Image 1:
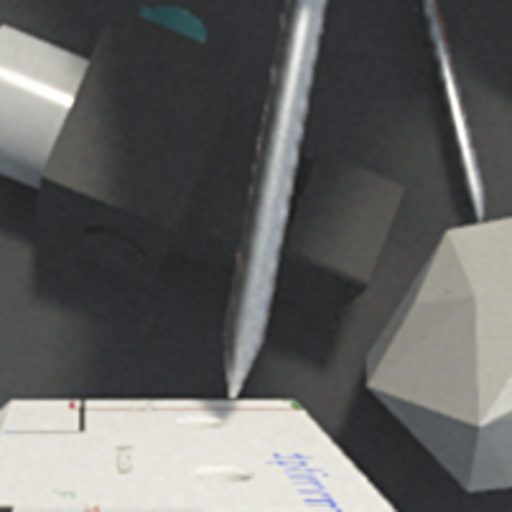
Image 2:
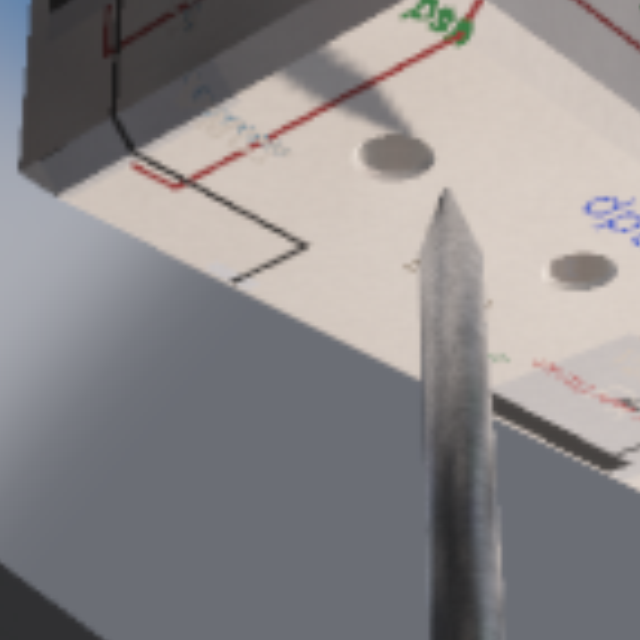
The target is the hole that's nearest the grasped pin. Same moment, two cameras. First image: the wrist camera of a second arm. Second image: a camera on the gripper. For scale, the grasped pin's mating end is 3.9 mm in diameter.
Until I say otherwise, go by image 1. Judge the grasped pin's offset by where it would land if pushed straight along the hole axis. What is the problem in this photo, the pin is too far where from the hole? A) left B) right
B

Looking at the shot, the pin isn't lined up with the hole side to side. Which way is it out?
Right

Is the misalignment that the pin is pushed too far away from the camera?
No

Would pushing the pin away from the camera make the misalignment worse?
No

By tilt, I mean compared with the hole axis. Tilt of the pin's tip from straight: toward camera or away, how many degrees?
Toward, 13°

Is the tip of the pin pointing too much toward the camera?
Yes

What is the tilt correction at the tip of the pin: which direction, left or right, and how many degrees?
Right, 9°

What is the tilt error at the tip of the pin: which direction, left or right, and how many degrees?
Left, 9°
